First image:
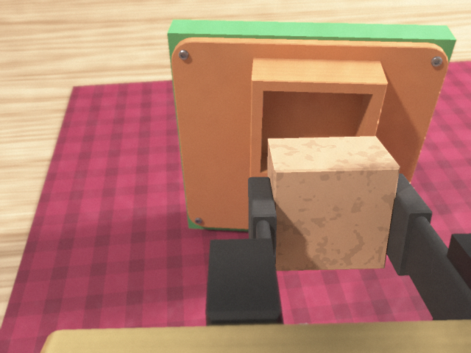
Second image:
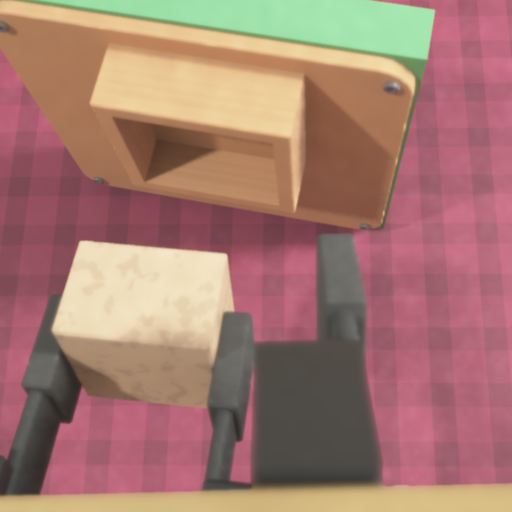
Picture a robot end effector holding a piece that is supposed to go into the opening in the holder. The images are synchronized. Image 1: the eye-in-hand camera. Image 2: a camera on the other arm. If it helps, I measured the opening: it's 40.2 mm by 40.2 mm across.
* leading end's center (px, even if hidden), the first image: (318,184)
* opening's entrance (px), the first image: (312,136)
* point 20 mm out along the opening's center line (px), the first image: (315,168)
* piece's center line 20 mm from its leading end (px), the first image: (330,215)
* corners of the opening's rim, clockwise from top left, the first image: (263,90), (373,94), (355,176), (260,172)
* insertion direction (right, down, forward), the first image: [0.07, -0.66, 0.75]
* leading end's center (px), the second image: (163,284)
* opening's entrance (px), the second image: (202,164)
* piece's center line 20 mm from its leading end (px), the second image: (146,359)
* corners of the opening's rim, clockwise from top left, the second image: (111,116), (272,143), (279,205), (144,182)
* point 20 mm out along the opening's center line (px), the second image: (184,234)
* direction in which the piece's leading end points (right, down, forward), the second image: [0.11, -0.82, 0.56]
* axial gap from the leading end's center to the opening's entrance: 35 mm
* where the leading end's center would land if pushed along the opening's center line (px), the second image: (197,154)
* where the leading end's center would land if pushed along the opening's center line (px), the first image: (312,123)
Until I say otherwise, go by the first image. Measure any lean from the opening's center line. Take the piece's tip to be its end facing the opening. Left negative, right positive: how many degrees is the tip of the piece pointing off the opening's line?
-7°
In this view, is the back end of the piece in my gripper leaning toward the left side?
No
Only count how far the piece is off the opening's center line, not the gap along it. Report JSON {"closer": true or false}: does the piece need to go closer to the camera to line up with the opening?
{"closer": false}
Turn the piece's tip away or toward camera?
toward
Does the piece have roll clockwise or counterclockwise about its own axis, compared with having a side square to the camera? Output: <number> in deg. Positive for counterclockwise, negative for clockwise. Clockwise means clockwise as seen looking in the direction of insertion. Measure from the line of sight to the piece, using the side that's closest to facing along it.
-22
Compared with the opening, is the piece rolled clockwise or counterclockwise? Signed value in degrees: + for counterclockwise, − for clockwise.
1
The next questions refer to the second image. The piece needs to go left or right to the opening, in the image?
Right
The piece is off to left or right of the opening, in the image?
Left
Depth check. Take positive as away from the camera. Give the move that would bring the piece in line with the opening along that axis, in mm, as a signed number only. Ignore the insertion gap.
+6
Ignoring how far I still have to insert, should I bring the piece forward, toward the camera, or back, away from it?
I should bring it back.
